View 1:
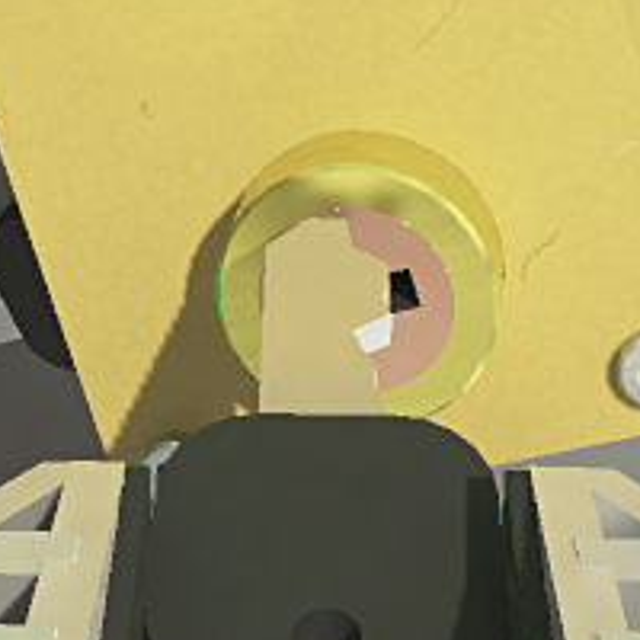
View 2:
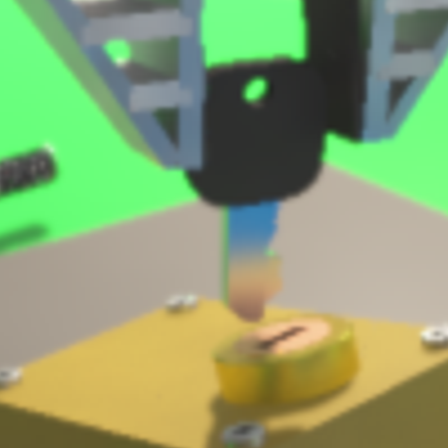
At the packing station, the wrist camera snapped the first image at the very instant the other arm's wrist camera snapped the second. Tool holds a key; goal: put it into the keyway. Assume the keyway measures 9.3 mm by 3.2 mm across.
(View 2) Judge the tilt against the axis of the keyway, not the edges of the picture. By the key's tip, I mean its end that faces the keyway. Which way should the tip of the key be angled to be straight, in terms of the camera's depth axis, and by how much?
Toward the camera, 12°
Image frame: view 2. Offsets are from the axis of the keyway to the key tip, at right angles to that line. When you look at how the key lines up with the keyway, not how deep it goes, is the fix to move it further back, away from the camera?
No
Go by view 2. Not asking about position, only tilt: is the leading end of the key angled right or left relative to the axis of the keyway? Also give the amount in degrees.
Left, 12°
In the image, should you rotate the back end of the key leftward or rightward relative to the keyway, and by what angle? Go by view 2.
Leftward, 12°
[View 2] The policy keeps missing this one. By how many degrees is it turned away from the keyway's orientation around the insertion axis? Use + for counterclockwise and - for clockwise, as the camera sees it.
-19°
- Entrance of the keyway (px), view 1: [355, 300]
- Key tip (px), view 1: [327, 232]
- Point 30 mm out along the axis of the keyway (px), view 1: [295, 535]
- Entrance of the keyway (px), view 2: [281, 337]
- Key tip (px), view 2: [251, 318]
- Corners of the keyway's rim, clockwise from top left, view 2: [251, 347], [297, 326], [311, 327], [265, 349]
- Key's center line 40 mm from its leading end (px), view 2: [255, 64]
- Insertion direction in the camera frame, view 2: [0.22, 0.94, 0.26]
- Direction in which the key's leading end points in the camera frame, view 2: [0.01, 0.89, 0.45]
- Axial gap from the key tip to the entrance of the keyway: 2.3 mm
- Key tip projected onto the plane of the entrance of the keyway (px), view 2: [254, 332]
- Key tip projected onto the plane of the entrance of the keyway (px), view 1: [332, 219]
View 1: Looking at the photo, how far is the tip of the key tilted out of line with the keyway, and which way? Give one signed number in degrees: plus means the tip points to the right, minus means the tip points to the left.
-11°
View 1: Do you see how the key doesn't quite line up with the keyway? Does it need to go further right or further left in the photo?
It needs to go further right.
